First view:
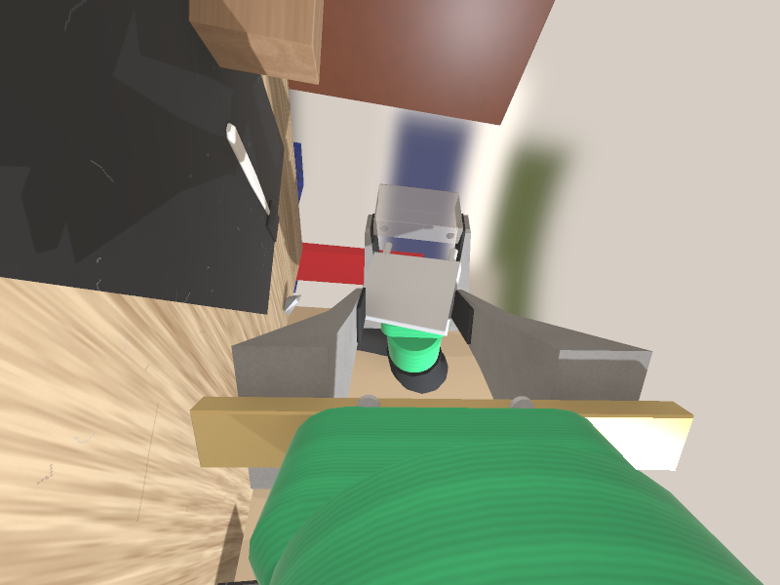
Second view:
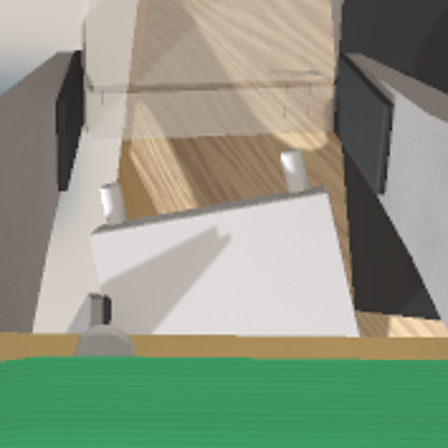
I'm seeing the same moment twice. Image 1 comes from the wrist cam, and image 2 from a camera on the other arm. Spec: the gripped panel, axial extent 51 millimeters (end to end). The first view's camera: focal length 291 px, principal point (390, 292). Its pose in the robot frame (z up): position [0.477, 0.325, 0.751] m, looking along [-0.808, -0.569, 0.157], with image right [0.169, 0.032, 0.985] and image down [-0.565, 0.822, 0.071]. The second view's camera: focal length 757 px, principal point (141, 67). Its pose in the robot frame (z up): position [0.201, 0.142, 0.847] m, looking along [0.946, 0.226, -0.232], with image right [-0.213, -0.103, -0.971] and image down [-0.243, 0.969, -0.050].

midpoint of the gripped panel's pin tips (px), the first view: (420, 246)
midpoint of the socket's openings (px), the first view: (417, 232)
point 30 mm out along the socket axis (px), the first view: (416, 269)
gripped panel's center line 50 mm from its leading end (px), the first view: (399, 323)
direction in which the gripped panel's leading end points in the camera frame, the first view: [0.27, -0.91, 0.31]
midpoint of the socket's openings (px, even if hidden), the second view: (206, 126)
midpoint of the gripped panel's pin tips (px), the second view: (197, 167)
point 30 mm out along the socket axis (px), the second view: (203, 247)
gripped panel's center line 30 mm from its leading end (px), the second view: (226, 300)
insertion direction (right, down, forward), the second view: [0.00, -0.97, -0.25]
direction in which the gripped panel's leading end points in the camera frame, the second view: [-0.21, -0.98, 0.03]
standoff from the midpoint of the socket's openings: 8.3 mm
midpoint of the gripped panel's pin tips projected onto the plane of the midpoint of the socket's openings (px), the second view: (198, 132)
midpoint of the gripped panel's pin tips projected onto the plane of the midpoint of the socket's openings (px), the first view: (420, 236)
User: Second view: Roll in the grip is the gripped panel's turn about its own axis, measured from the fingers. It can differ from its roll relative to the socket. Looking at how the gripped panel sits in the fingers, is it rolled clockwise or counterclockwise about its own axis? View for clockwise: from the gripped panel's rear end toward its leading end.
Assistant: counterclockwise
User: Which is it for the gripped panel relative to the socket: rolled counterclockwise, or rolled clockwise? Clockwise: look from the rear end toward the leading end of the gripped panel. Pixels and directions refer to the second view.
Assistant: counterclockwise
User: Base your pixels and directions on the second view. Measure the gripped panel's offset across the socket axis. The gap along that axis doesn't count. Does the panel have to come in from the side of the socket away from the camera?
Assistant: No
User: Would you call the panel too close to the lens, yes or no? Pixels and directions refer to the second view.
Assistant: Yes
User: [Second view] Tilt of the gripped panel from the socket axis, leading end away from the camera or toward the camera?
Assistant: away
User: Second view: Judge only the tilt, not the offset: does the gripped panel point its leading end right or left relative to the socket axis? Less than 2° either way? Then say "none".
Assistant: left
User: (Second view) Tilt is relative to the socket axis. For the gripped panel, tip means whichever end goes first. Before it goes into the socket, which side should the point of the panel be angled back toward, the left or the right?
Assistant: It should be angled back toward the right.
